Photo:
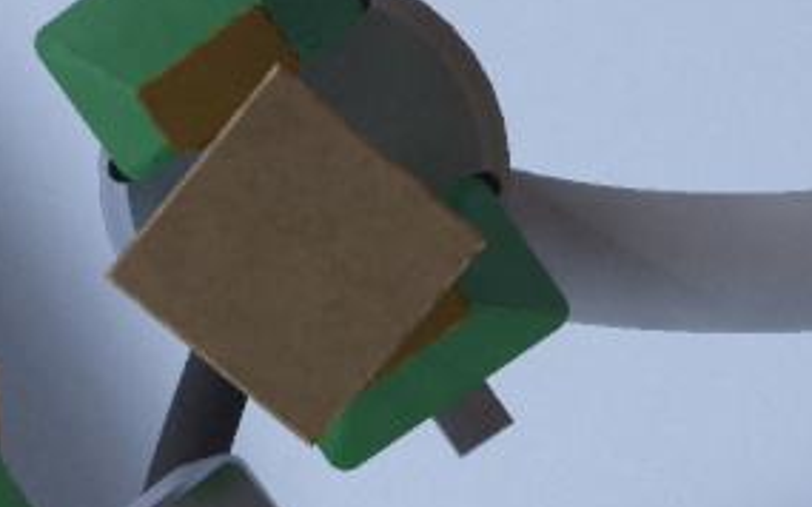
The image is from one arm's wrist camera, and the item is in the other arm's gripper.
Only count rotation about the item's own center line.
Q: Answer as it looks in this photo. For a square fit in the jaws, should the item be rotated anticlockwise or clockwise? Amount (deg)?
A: clockwise, 15 degrees
